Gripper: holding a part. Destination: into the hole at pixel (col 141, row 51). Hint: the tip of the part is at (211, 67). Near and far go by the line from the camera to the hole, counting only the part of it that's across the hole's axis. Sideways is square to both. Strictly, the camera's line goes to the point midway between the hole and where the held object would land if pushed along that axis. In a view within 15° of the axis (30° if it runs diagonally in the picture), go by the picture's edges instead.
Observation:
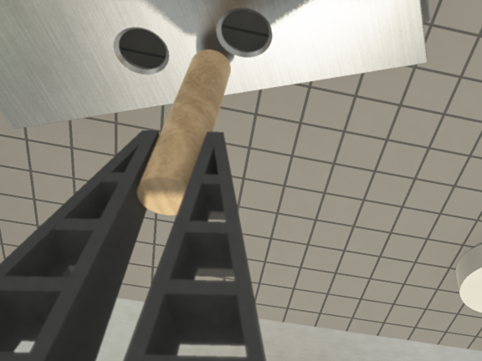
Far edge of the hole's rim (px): (134, 68)
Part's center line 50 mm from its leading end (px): (175, 166)
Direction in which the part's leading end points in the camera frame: [0.01, -0.61, 0.80]
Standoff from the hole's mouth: 7 mm
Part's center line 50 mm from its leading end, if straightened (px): (175, 166)
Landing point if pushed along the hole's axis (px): (214, 56)
